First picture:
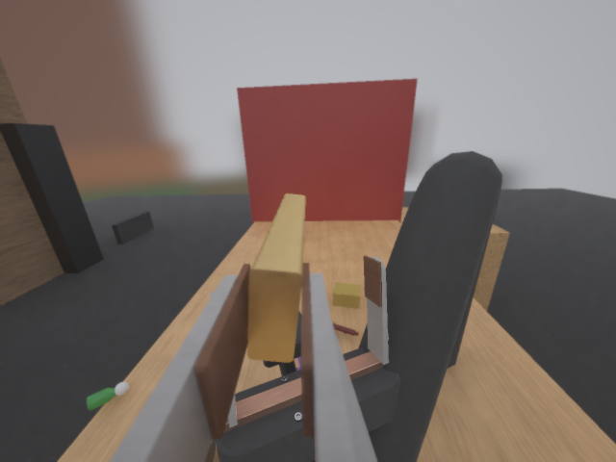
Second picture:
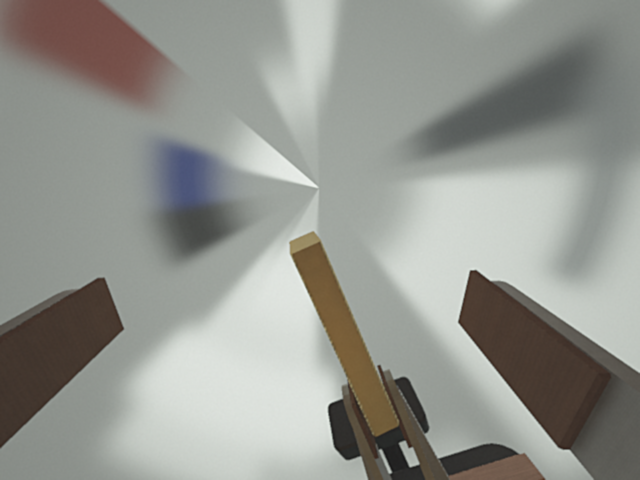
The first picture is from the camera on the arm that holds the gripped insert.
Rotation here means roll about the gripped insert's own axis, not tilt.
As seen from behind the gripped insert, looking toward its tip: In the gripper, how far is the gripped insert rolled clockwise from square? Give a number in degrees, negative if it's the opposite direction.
7
